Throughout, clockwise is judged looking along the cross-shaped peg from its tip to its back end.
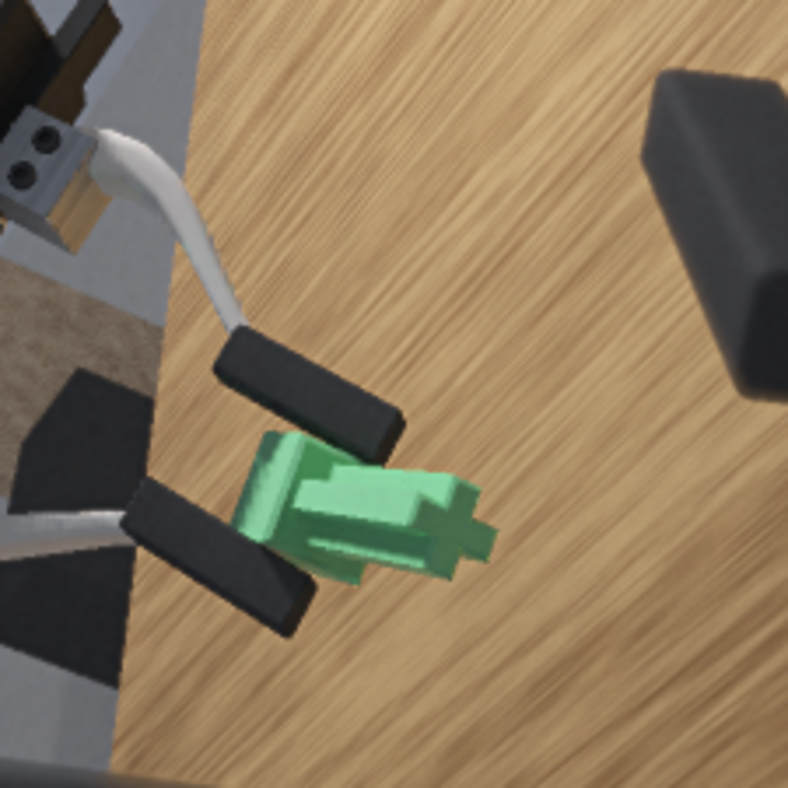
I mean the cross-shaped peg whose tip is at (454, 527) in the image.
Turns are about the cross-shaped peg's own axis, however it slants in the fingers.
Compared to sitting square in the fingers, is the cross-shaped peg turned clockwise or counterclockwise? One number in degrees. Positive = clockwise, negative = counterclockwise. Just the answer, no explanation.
-9
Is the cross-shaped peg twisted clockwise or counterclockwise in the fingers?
Counterclockwise
